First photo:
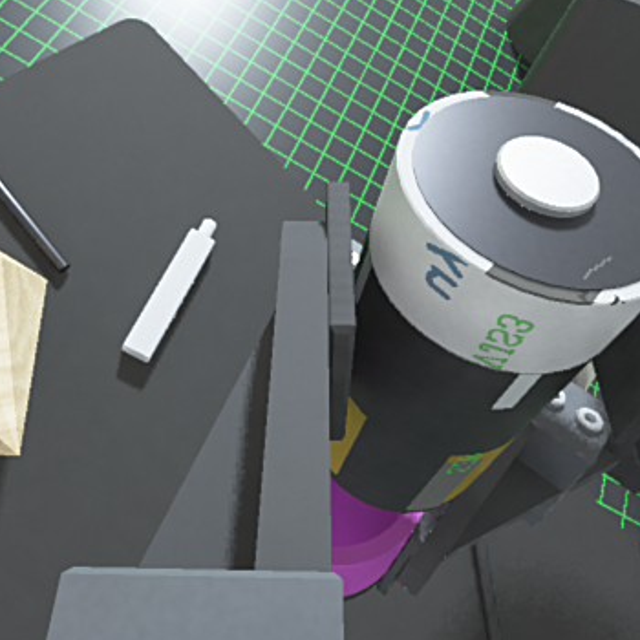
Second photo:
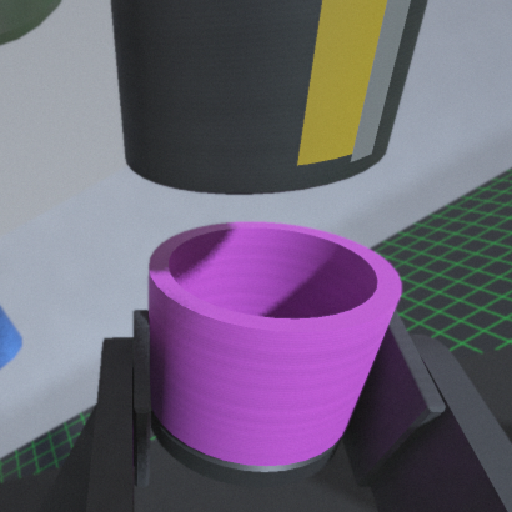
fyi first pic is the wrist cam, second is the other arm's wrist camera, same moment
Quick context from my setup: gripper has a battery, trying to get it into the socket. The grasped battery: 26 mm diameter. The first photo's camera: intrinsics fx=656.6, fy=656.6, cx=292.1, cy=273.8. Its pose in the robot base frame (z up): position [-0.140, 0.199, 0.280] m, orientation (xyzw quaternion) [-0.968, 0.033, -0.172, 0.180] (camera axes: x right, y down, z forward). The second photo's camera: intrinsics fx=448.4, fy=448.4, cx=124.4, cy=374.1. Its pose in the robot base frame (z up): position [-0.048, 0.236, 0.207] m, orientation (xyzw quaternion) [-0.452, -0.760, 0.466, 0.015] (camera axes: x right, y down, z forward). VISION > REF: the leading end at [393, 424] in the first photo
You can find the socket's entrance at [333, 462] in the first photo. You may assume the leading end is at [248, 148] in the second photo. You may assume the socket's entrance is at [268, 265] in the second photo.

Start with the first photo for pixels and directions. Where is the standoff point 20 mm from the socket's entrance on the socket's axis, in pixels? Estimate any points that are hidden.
[346, 407]

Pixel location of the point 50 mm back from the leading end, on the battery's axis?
[543, 181]

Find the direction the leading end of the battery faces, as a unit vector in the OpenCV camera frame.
[-0.14, 0.61, 0.78]

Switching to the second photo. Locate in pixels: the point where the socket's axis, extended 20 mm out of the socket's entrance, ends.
[301, 90]

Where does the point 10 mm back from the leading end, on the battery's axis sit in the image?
[257, 30]

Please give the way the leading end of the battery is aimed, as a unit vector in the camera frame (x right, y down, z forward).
[0.10, 0.73, 0.67]

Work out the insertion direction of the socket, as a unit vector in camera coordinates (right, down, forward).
[0.02, 0.77, 0.63]

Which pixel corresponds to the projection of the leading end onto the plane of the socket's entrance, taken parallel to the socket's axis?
[229, 281]

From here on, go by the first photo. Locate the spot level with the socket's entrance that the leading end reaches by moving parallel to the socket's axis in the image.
[378, 465]

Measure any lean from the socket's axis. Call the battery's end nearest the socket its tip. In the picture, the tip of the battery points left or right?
left

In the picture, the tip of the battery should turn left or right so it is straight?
right

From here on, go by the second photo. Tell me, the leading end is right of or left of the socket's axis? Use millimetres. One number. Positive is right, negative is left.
-4.5

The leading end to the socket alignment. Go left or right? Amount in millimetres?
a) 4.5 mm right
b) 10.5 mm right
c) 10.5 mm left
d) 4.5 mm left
a
